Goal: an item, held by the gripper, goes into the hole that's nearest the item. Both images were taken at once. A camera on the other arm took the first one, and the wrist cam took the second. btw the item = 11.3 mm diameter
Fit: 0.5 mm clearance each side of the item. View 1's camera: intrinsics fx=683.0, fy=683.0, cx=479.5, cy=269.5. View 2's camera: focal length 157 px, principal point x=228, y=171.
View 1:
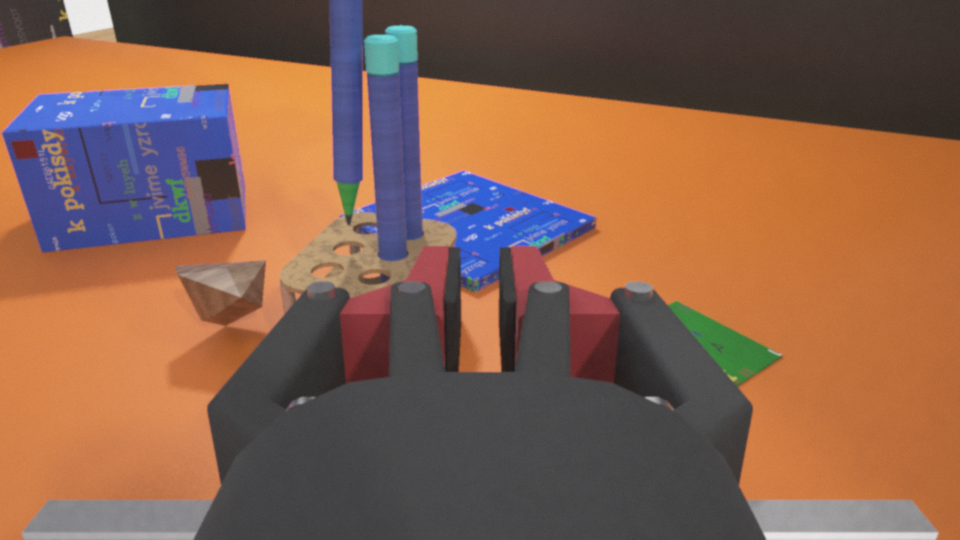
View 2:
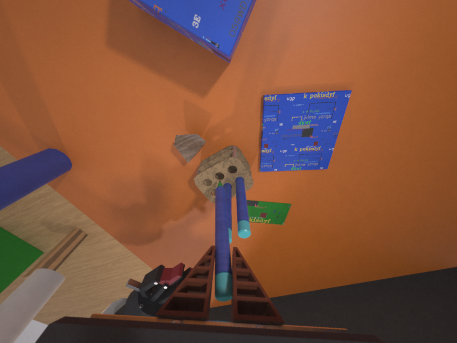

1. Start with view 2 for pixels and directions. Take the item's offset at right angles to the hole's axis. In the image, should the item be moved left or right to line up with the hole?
Left
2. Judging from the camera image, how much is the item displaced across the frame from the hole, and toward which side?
1.0 mm toward the right
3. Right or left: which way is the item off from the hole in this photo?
It's off to the right.
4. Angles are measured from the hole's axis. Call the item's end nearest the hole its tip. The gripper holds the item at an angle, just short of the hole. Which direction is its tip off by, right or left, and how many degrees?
Left, 5 degrees
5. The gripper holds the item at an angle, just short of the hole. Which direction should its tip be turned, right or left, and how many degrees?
Right, 5 degrees
